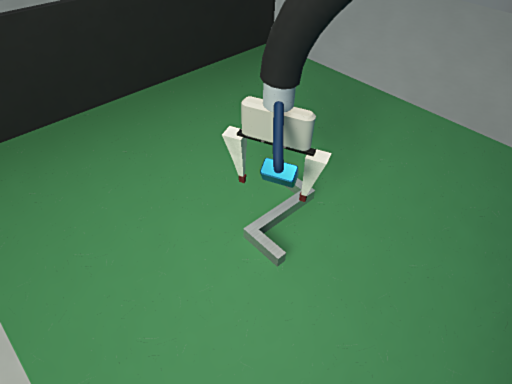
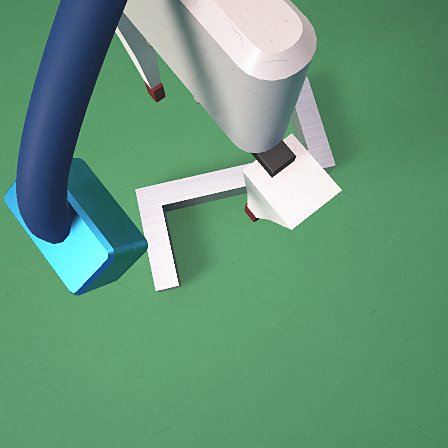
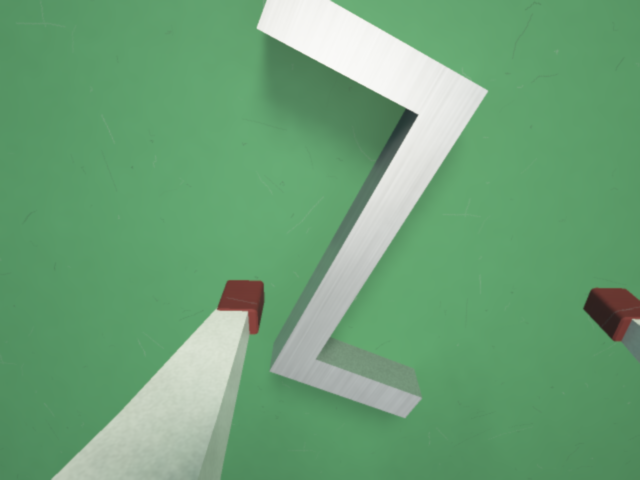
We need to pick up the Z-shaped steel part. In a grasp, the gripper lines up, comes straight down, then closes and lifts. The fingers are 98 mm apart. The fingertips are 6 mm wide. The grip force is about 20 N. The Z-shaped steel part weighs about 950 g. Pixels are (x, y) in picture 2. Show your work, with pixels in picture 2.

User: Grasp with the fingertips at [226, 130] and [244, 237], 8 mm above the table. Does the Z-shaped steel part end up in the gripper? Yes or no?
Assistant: Way in: clear.
The fingers overlap it by 14 mm from their tips.
Width at the pads: 18 mm
Once gripped, the pads press on it about 5° from head-on.
Weight: about 950 g
Center of mass: [235, 181], 0 mm horizontally from the middle of where it's gripped
The pads can hold that.
Answer: Yes
